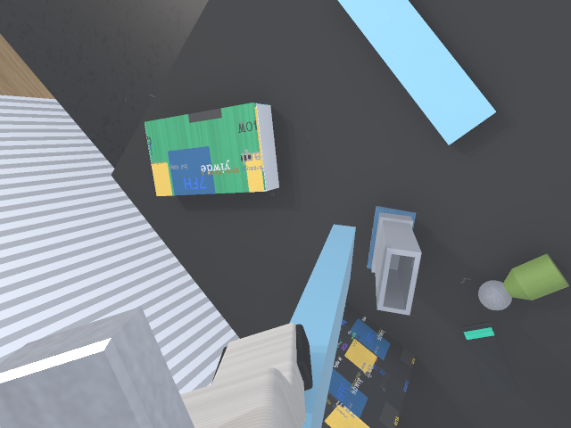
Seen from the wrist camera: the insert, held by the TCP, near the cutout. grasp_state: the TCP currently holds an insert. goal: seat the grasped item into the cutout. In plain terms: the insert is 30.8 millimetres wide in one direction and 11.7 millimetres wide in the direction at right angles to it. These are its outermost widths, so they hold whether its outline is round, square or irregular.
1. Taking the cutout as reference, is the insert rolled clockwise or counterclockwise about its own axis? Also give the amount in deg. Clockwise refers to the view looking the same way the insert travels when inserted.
counterclockwise, 1°
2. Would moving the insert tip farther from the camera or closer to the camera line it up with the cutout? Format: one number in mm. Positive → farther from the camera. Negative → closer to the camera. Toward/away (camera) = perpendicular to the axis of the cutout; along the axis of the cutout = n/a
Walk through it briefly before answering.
Tip at [341, 252], cutout at [398, 282]
Gap along the axis ≈ 2.3 mm
Pushed straight in, it lands at [342, 251]
Its miss has a component of 30.4 px closer to the camera
Scale that way ≈ 1.72 px/mm
Offset = 30.4 / 1.72 = 17.7 mm
=> 17.7
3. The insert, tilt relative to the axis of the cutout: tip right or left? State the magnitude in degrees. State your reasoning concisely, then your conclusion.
Tip at [341, 252]
50 mm back along its center line: [329, 295]
If it were straight, that would be at [333, 294]
The difference has a component of 4.1 px left
At about 2.44 px/mm, that's 4.1 / 2.44 = 1.7 mm
Its rear end leans asin(1.7 / 50) = 2° that way, so its tip points right
=> right, 2°
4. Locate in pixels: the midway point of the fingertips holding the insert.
[291, 413]
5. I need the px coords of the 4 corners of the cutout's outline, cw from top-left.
[391, 254], [415, 257], [405, 310], [382, 306]
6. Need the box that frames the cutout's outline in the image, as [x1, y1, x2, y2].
[382, 254, 415, 310]
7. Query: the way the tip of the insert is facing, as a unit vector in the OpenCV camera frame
[0.23, -0.26, 0.94]
